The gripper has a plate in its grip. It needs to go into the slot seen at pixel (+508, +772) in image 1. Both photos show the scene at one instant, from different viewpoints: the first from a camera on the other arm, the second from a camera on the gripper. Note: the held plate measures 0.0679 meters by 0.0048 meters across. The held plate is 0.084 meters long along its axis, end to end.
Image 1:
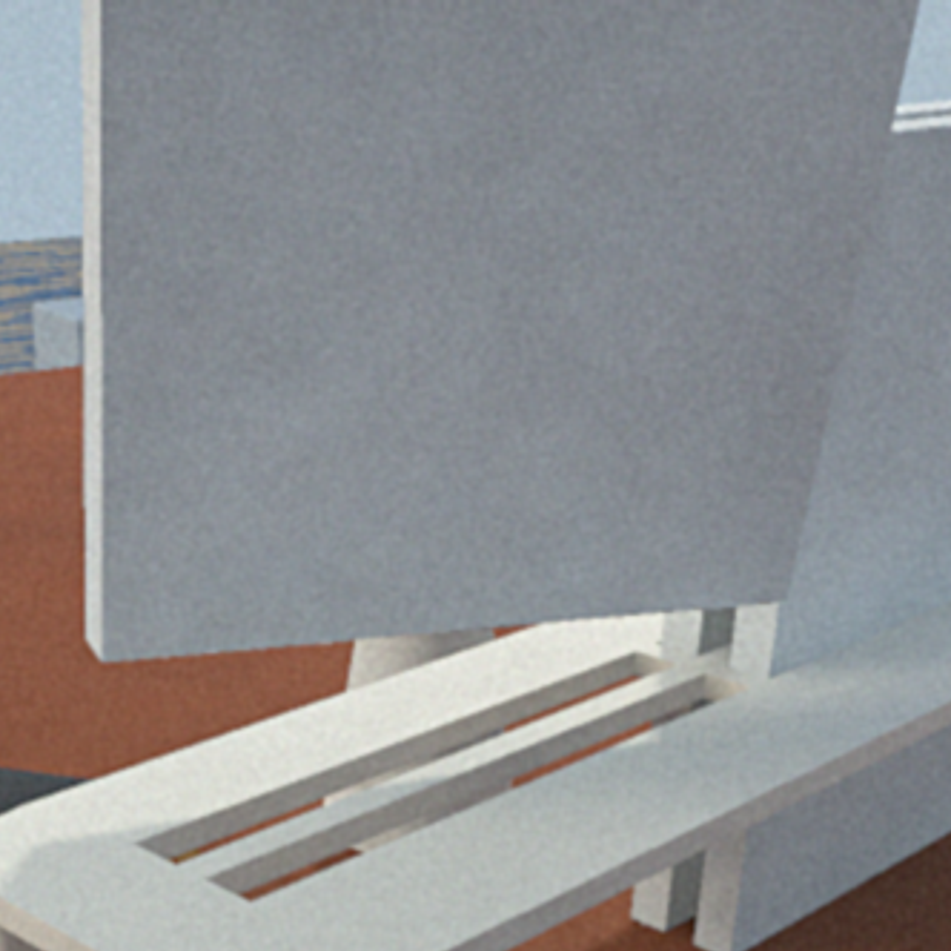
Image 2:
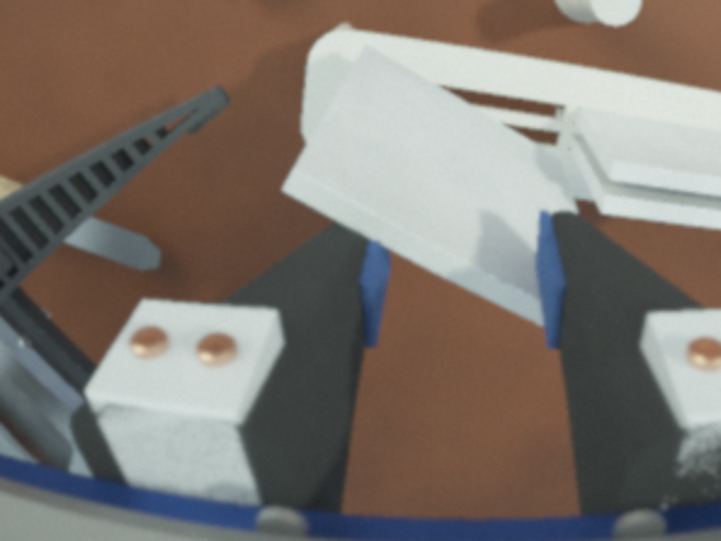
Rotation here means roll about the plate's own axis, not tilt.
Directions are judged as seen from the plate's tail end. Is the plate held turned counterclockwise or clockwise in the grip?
clockwise
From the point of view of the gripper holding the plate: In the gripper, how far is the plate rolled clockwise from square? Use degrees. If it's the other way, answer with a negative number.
32
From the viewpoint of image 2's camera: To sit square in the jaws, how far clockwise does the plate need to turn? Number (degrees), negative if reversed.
-32
